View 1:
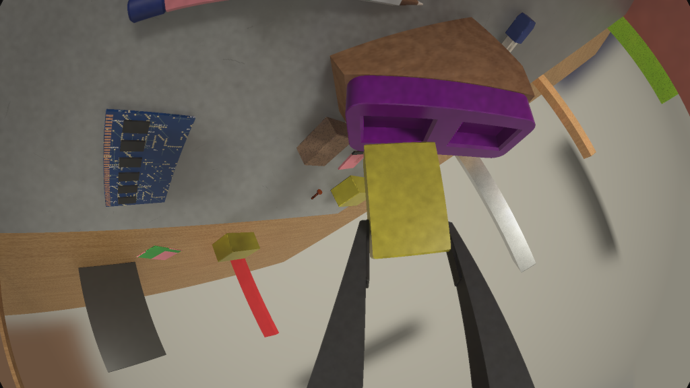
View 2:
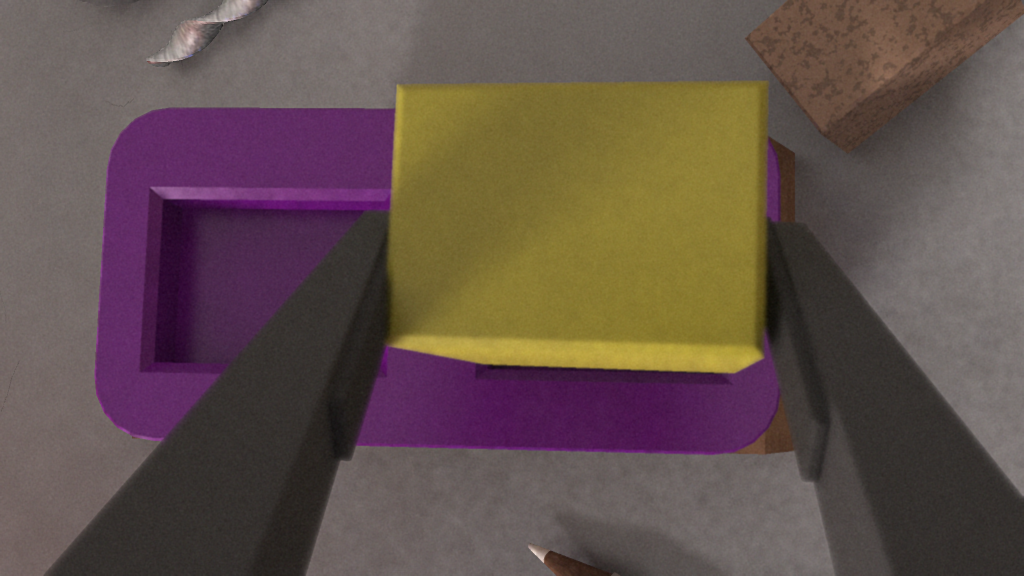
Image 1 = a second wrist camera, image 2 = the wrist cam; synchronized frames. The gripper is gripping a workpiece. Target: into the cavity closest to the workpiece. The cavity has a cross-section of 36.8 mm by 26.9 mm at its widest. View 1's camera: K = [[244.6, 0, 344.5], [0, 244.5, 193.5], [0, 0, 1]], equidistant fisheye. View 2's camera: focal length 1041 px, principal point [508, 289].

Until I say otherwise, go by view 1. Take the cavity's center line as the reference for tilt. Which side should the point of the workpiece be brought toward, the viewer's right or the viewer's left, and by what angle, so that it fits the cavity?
The viewer's right, 6°
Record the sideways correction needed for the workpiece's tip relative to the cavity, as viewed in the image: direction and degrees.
Right, 6°
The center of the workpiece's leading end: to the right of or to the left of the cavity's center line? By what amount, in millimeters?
left, 0.3 mm
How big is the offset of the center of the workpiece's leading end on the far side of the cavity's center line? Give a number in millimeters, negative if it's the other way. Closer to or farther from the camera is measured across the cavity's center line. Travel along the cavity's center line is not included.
-0.5
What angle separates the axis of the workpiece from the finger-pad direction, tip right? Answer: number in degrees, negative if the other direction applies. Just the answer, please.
-6
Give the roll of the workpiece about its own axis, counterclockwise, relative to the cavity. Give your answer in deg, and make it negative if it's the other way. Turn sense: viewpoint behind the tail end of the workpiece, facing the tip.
-1
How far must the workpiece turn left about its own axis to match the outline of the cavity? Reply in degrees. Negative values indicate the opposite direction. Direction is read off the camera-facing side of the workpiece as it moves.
1
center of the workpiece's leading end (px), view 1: [396, 152]
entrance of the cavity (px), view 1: [396, 131]
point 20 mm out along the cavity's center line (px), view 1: [397, 164]
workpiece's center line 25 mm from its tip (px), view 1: [402, 198]
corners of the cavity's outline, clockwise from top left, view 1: [363, 117], [434, 120], [423, 143], [363, 141]
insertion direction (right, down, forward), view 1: [0.05, -0.97, 0.25]
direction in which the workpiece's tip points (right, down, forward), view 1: [-0.06, -0.97, 0.25]
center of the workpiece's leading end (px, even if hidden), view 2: [609, 279]
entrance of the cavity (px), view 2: [604, 285]
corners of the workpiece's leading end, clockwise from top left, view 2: [498, 196], [731, 198], [728, 366], [491, 358]
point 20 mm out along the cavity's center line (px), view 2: [609, 271]
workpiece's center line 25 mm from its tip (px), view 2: [596, 255]
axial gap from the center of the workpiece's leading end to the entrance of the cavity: 13.3 mm
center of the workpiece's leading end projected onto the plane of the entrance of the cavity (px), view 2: [606, 288]
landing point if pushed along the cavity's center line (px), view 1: [395, 131]
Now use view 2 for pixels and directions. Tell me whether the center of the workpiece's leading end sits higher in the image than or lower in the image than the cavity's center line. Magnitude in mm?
lower, 0.4 mm
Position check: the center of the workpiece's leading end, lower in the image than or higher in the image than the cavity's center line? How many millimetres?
lower, 0.4 mm
